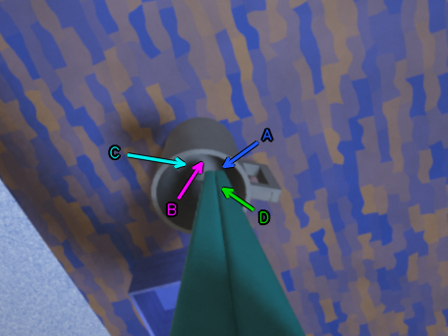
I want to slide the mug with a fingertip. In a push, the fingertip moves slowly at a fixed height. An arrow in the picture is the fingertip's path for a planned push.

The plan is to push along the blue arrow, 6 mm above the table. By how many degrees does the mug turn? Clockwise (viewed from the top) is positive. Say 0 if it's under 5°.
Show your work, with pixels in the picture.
The push goes from [256, 143] to [224, 166].
In the picture, it goes mostly left.
The center of mass is at [207, 166]. Projected to the push's height, it's at [206, 153].
The push's line passes below the center of mass.
Pushing left, below the center of mass, turns it clockwise.
Answer: 29
